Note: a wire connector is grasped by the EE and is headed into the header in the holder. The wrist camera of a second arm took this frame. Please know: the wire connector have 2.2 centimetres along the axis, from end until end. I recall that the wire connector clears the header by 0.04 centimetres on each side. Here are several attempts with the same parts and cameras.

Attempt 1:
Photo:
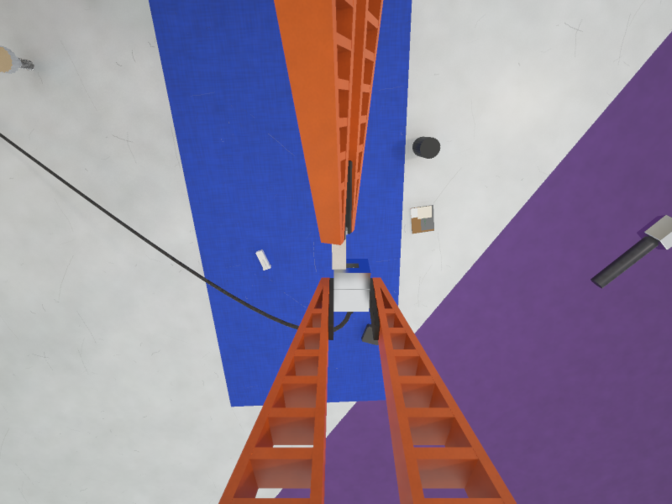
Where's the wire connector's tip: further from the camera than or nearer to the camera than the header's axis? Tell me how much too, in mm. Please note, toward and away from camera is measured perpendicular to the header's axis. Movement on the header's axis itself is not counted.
3.3 mm nearer
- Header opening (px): [351, 265]
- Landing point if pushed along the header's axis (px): [339, 268]
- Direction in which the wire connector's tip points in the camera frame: [0.01, 0.91, 0.42]

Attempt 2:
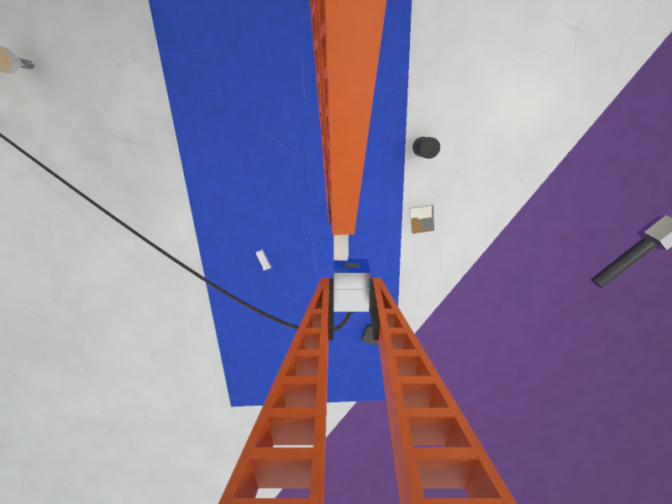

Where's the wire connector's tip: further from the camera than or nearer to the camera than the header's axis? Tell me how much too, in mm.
0.9 mm nearer
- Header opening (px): [351, 265]
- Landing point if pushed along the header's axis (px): [340, 266]
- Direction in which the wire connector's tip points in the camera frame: [0.00, 0.90, 0.43]

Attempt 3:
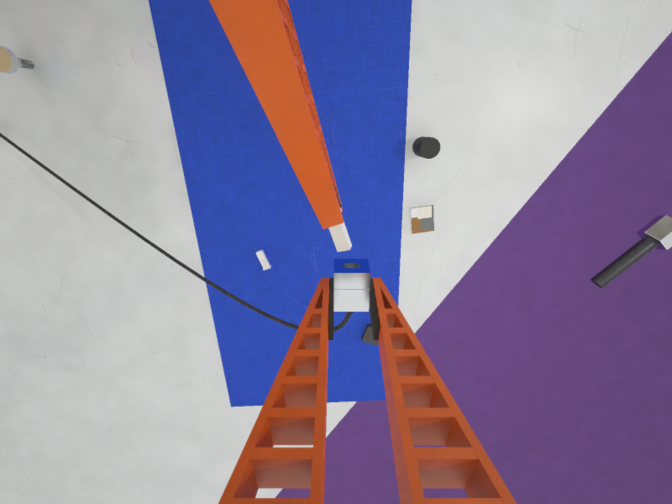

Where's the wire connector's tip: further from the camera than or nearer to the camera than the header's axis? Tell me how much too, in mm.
0.9 mm nearer
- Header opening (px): [351, 265]
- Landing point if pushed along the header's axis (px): [344, 266]
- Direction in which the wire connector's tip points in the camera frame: [0.31, 0.85, 0.42]

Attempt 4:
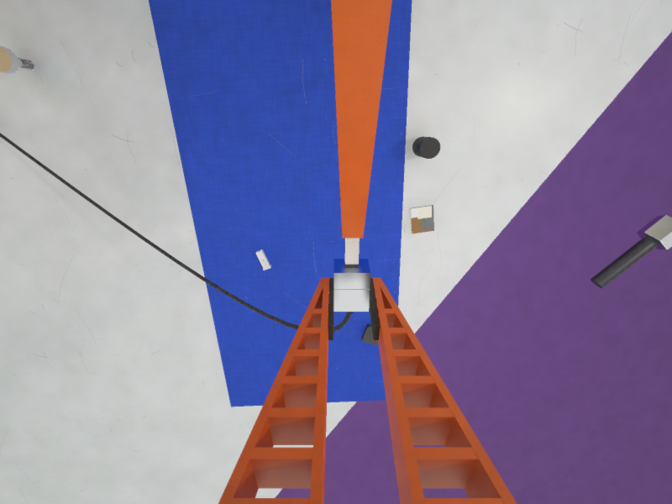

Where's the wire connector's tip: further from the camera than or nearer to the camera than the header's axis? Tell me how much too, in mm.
0.0 mm
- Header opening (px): [351, 265]
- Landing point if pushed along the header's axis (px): [351, 265]
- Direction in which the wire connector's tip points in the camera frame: [0.00, 0.91, 0.41]

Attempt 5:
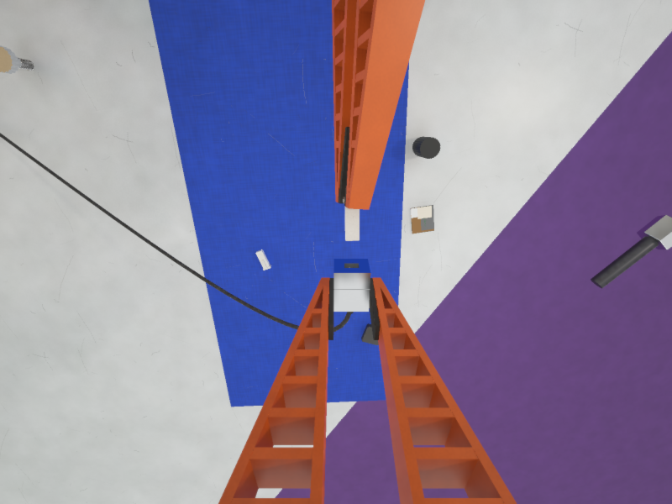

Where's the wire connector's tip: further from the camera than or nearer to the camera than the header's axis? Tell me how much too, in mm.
0.2 mm further
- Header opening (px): [351, 265]
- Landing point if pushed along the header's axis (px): [351, 265]
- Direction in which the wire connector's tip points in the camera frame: [0.02, 0.92, 0.38]

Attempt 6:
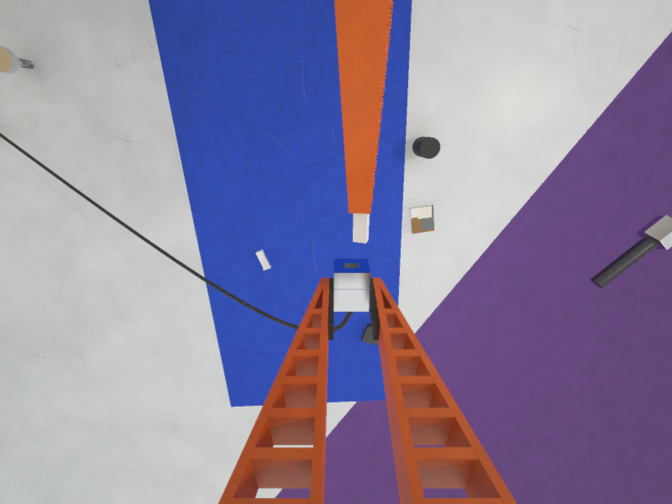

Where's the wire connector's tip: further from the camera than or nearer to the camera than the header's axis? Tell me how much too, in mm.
0.5 mm further
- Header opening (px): [351, 265]
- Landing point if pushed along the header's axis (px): [359, 265]
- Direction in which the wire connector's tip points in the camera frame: [0.00, 0.91, 0.41]
